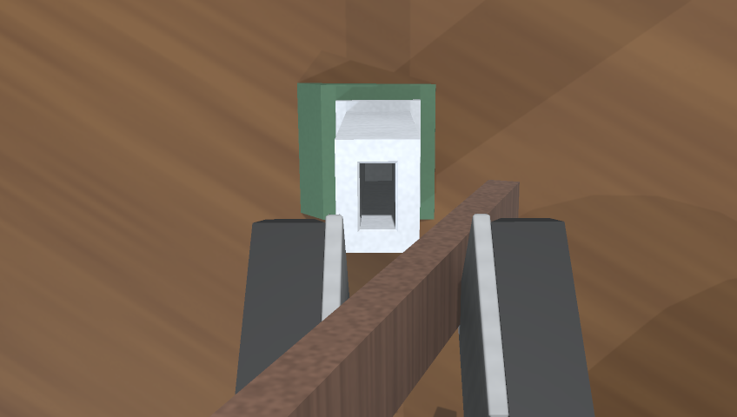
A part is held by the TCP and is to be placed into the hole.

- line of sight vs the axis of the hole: 12 degrees
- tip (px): [503, 212]
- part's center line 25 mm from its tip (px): [448, 272]
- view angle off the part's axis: 19 degrees
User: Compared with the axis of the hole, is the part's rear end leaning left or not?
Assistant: yes
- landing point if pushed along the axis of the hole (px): [491, 194]
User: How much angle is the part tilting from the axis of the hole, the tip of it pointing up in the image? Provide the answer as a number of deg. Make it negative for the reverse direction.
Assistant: 1
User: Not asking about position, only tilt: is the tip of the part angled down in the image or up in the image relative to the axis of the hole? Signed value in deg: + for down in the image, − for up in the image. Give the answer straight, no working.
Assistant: -1
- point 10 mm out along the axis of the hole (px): [377, 213]
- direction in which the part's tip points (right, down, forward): [0.37, -0.23, 0.90]
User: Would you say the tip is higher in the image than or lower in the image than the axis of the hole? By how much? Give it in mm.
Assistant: 0.5 mm higher
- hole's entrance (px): [377, 197]
